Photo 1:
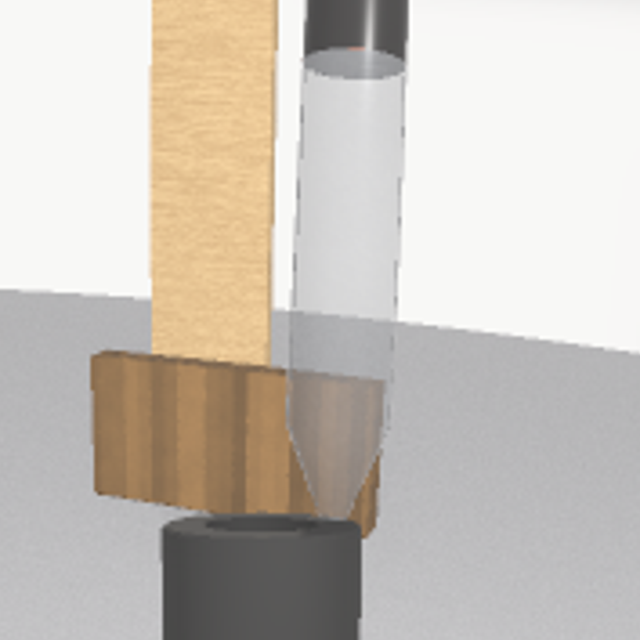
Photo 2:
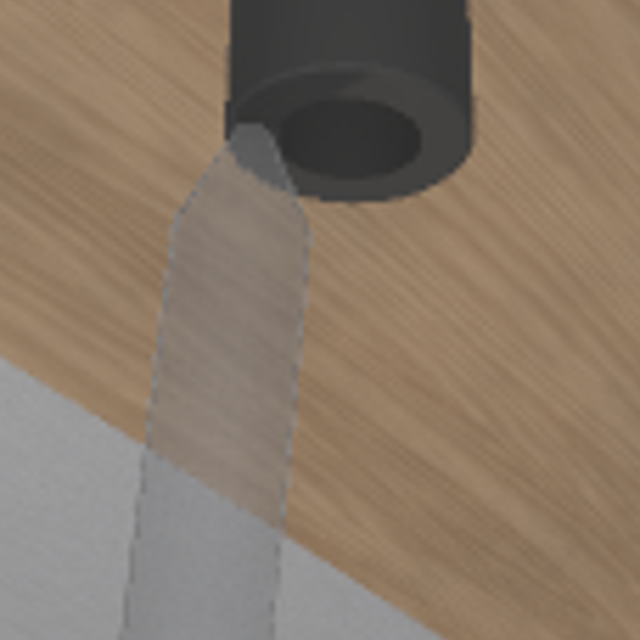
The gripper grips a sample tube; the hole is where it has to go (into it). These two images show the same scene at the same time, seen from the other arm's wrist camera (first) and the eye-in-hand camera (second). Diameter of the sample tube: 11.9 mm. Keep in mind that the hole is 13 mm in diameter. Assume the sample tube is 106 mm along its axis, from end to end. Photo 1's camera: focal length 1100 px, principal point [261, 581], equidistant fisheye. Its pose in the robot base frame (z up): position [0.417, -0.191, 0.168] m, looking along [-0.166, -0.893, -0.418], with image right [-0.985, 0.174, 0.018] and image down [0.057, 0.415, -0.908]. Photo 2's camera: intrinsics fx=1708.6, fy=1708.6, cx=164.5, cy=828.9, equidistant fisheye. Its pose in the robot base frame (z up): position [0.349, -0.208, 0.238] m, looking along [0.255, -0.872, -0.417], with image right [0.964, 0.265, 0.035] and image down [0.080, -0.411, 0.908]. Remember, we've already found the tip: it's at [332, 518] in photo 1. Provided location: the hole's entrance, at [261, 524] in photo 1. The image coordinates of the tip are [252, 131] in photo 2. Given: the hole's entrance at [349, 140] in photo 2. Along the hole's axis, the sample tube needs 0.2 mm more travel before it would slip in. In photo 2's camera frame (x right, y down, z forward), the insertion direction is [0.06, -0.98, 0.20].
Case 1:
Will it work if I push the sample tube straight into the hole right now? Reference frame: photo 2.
No. Tilt the sample tube's back end 3° right, pivoting on its tip. Shift the sample tube 8.6 mm right and 1.2 mm away from the camera. Then push it straight in.
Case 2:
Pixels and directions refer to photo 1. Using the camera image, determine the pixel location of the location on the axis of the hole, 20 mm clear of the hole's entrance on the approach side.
[261, 343]
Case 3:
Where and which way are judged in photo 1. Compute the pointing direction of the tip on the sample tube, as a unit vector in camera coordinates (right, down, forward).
[-0.05, 0.99, 0.16]
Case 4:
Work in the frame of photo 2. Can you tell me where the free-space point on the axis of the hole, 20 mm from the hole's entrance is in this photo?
[346, 332]
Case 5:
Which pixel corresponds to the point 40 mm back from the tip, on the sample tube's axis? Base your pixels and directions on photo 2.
[207, 543]
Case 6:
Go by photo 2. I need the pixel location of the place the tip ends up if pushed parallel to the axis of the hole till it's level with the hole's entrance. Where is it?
[253, 129]
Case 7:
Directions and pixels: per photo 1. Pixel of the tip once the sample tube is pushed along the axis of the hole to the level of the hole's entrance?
[332, 520]
